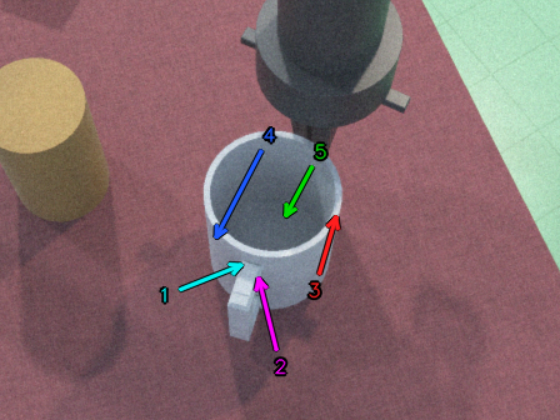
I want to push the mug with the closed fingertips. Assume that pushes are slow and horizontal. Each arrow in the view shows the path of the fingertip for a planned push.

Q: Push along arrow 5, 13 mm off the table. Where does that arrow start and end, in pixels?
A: From [311, 167] to [286, 215]

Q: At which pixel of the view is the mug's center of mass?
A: [268, 237]

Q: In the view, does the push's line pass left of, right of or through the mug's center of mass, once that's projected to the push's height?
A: Through it

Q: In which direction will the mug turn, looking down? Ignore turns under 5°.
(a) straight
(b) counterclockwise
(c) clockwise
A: a
